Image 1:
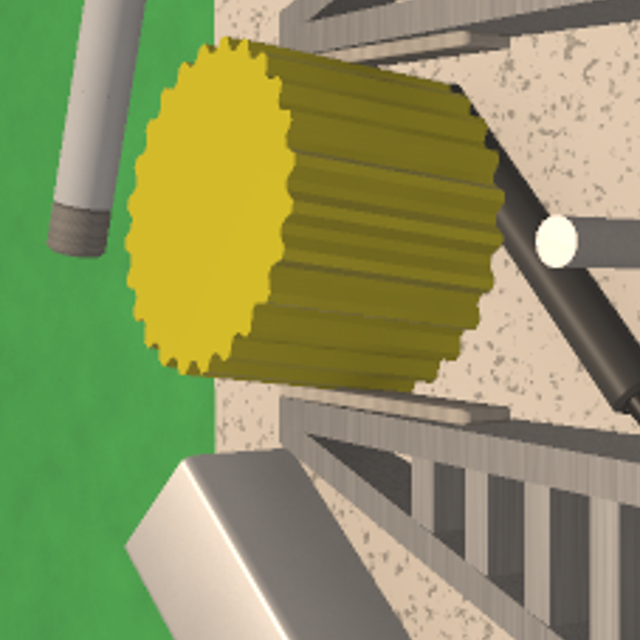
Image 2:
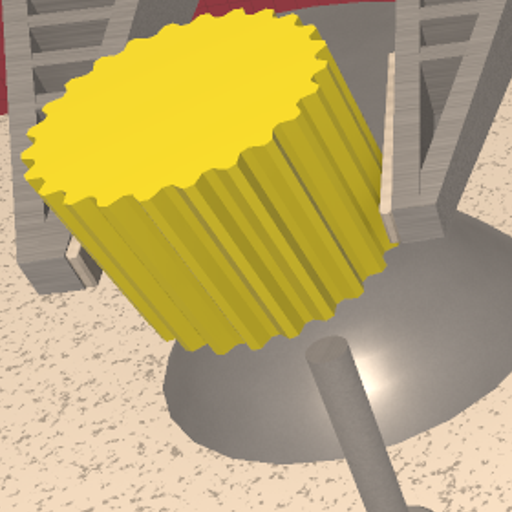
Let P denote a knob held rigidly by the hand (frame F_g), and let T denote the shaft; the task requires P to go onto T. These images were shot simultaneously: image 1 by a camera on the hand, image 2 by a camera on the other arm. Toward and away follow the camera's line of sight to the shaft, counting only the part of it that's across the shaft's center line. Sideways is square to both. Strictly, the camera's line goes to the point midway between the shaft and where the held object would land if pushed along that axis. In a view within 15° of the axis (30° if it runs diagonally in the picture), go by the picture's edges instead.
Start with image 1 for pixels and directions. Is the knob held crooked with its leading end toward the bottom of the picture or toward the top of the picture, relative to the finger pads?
down
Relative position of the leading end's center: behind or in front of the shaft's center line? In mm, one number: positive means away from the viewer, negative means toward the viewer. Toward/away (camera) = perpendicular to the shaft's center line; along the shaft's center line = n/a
3.4
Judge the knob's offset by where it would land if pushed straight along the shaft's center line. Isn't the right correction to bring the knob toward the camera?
Yes
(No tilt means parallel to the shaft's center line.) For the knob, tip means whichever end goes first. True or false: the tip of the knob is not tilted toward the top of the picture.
True
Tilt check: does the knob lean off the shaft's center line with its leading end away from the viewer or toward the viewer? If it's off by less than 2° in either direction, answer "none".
toward
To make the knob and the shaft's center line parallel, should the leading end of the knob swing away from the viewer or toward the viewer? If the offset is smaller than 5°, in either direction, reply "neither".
away
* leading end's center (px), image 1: (403, 236)
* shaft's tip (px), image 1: (556, 241)
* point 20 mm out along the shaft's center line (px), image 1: (411, 236)
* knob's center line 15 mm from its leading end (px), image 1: (262, 214)
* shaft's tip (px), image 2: (326, 349)
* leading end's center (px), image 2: (275, 246)
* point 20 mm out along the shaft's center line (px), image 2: (274, 210)
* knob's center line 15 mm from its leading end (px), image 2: (207, 143)
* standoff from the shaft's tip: 17.5 mm
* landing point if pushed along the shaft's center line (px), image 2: (322, 367)
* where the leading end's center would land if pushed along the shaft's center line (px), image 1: (529, 240)
